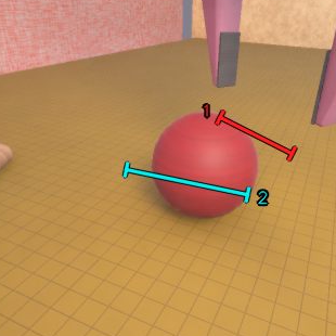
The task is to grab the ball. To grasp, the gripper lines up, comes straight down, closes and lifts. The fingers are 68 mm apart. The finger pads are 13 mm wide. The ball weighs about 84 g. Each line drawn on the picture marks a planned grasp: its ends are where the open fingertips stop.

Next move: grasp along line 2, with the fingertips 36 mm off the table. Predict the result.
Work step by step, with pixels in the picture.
Open fingertips: (126, 169) and (247, 194)
Way in: clear.
The fingers overlap it by 17 mm from their tips.
They meet a corner or a slope.
That's too steep for friction to hold.
Answer: It slips out as the fingers close.
